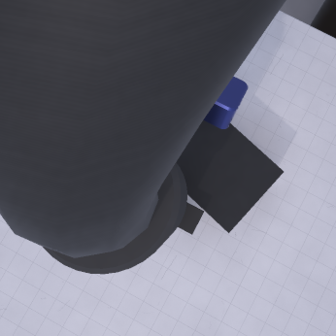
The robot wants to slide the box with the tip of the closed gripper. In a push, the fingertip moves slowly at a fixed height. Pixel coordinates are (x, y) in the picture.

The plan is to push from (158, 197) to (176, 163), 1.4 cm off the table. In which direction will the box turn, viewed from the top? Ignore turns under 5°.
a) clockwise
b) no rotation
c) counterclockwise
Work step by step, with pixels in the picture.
In the picture, it goes mostly up.
The center of mass is at (214, 166).
The push's line passes left of the center of mass.
Pushing up, left of the center of mass, turns it clockwise.
Answer: a
